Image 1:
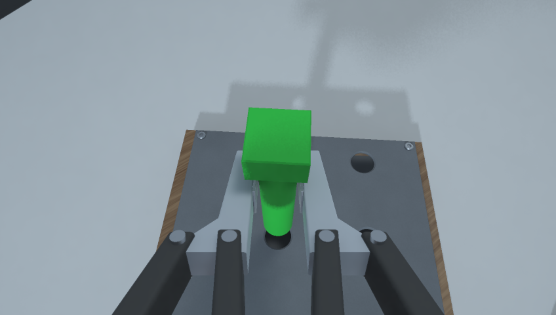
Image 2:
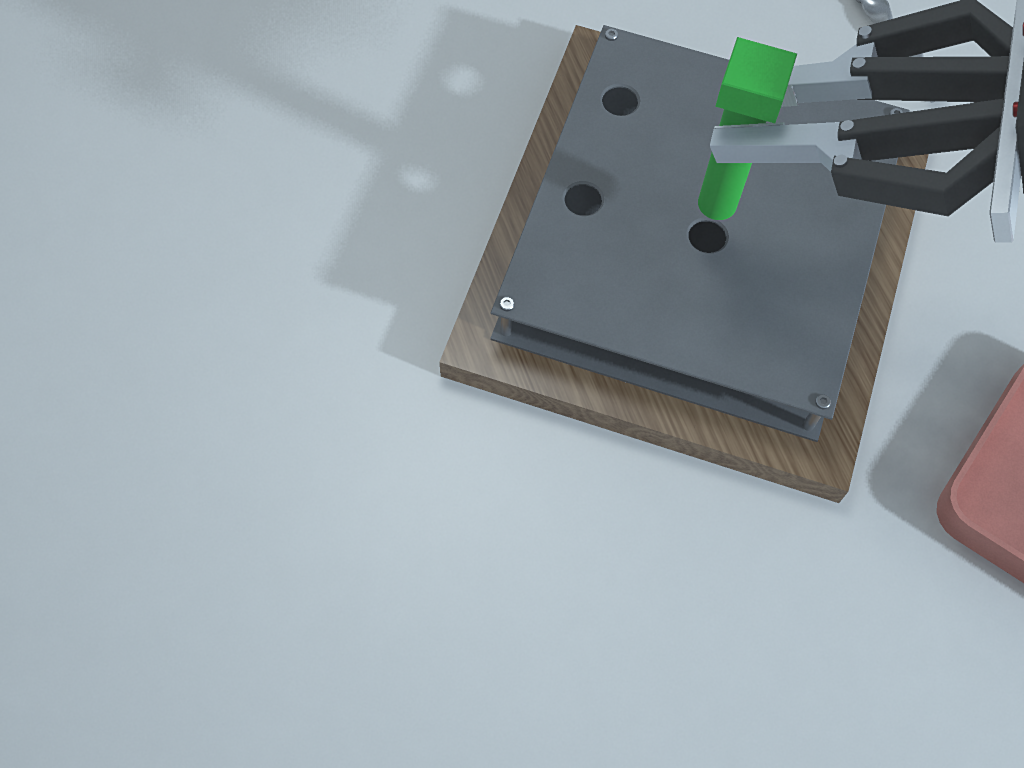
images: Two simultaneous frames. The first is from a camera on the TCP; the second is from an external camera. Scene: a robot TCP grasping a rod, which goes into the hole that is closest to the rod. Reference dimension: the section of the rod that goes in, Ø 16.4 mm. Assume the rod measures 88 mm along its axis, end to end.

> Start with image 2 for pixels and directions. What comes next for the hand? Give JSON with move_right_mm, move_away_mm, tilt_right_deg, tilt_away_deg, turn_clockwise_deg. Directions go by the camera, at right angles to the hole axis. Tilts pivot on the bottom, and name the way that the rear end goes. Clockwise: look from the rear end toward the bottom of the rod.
{"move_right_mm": 0.1, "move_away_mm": 0.1, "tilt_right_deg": 0, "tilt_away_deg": 0, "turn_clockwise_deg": 0}
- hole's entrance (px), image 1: (278, 235)
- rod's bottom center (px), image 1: (278, 221)
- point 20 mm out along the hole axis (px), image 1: (278, 225)
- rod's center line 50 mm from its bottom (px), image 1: (278, 183)
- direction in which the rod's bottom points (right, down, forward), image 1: [0.00, 0.50, 0.86]
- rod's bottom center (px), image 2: (717, 203)
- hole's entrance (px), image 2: (707, 235)
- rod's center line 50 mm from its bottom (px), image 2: (739, 131)
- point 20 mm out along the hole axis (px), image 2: (715, 210)
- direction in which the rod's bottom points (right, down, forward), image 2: [-0.02, 0.41, 0.91]
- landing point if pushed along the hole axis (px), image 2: (707, 235)
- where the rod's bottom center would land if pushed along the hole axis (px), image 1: (277, 235)
